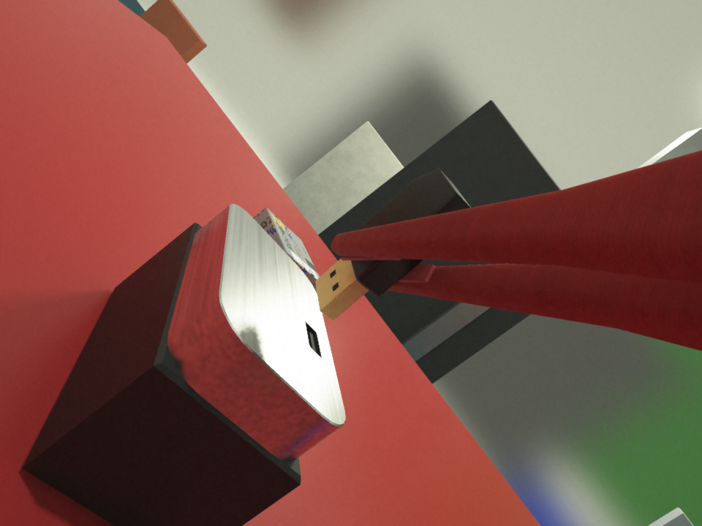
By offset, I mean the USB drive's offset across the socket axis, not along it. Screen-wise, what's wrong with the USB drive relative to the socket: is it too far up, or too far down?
It's too far up on the screen.

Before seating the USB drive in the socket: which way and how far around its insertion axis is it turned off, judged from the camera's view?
counterclockwise 5°

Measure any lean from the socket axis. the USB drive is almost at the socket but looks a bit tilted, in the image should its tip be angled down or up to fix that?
its tip should be angled up.

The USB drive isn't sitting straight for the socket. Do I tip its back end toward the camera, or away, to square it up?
Away

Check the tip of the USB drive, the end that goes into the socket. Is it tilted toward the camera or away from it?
Away from it

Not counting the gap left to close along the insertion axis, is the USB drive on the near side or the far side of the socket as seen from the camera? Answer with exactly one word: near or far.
near

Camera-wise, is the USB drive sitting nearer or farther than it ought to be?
nearer

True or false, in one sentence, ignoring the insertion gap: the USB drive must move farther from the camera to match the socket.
True, it must move farther from the camera.
